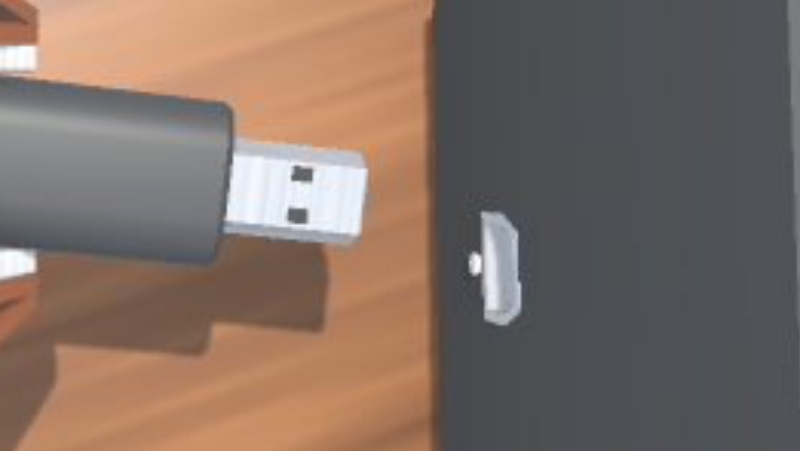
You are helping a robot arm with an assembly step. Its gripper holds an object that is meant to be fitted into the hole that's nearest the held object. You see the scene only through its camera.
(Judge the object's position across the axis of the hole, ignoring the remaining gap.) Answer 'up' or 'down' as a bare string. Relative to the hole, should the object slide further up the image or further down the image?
down

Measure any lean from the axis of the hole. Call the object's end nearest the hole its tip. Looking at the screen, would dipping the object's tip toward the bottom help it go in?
No

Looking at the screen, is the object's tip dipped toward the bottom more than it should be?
Yes

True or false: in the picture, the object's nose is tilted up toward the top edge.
False

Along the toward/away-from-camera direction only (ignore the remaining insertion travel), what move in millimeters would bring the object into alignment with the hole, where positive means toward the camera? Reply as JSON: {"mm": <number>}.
{"mm": -5.1}

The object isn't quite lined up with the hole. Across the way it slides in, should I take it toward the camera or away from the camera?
away

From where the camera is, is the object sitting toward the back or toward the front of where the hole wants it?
front
